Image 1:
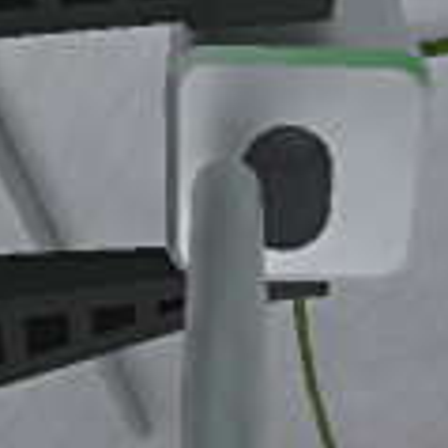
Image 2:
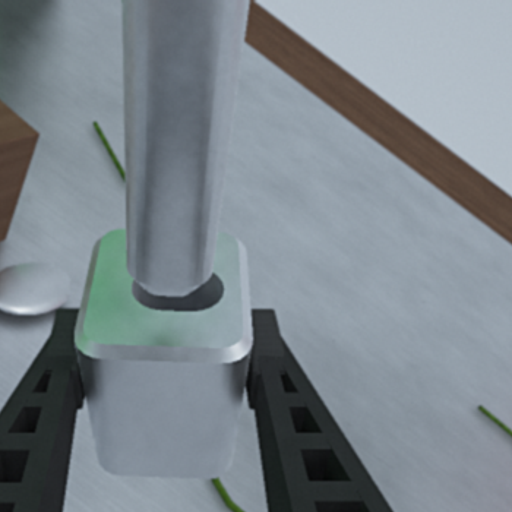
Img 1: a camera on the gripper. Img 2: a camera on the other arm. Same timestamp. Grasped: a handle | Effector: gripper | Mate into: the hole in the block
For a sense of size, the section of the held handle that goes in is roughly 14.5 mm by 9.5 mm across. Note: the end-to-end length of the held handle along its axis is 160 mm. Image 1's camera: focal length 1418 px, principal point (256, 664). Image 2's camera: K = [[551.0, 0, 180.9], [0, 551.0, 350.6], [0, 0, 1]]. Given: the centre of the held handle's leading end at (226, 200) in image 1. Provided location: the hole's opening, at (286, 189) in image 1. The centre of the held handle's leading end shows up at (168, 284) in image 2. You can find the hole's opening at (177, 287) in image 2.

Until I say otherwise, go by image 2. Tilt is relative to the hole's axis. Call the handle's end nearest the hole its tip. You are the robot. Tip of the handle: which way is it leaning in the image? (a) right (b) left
b

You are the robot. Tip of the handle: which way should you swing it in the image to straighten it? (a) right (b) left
a

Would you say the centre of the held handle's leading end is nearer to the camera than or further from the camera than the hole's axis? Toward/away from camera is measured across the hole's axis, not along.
Nearer

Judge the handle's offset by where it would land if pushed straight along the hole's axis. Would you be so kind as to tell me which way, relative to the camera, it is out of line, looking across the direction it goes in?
Toward the camera

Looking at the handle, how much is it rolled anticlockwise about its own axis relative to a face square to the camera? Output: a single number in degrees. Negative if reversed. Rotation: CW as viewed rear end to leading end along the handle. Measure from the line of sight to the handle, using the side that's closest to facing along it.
0.4

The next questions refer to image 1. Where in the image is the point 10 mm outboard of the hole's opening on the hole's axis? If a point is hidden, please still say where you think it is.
(289, 215)

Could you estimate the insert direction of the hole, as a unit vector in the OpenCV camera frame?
[-0.02, -0.61, 0.79]

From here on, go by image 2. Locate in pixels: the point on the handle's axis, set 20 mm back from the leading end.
(174, 182)

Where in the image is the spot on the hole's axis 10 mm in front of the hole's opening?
(178, 246)

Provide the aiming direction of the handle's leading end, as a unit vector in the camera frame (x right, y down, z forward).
[-0.06, 0.65, 0.75]

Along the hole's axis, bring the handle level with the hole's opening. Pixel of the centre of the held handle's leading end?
(168, 318)

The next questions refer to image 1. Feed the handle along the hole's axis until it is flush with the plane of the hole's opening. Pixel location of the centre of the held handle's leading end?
(226, 179)

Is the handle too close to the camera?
Yes.

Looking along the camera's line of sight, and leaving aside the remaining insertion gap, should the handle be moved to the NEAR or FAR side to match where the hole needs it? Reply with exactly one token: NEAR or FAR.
FAR
